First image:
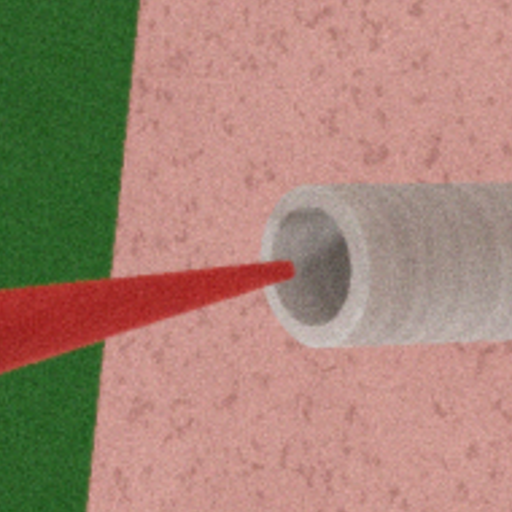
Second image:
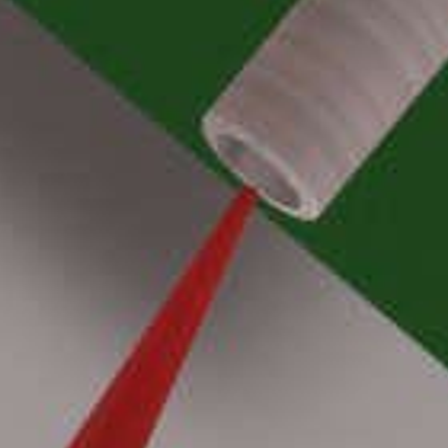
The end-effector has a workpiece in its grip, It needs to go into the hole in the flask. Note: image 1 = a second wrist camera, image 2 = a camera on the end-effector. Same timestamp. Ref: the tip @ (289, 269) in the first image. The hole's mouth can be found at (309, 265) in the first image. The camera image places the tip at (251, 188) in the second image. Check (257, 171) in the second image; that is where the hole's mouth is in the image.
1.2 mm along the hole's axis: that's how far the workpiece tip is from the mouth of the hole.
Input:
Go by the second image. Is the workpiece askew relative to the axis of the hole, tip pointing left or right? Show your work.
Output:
Tip at (251, 188)
20 mm back along its center line: (139, 391)
If it were straight, that would be at (105, 365)
The difference has a component of 42.3 px right
At about 11.4 px/mm, that's 42.3 / 11.4 = 3.7 mm
Its back end leans asin(3.7 / 20) = 11° that way, so its tip points left
Answer: Left
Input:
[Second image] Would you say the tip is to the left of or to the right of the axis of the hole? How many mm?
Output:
Right, 0.5 mm
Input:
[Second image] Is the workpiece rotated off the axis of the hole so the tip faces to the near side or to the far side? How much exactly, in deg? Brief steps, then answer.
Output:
If it were straight, the workpiece would be seen about 76° from end-on
It's seen about 79° from end-on
Its back end leans 79 - 76 = 3° to the far side, so its tip points to the near side
Answer: Near side, 3°
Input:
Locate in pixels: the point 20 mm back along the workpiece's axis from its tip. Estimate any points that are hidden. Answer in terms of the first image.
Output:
(67, 316)
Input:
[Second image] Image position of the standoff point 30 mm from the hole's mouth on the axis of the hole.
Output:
(37, 439)
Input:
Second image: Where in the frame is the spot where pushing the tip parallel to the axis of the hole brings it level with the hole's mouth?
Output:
(260, 177)
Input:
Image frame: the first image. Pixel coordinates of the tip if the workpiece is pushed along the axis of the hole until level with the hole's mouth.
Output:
(301, 268)
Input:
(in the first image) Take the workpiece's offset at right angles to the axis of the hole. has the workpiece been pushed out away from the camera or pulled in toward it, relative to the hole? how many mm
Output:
pushed out away from the camera, 1.0 mm
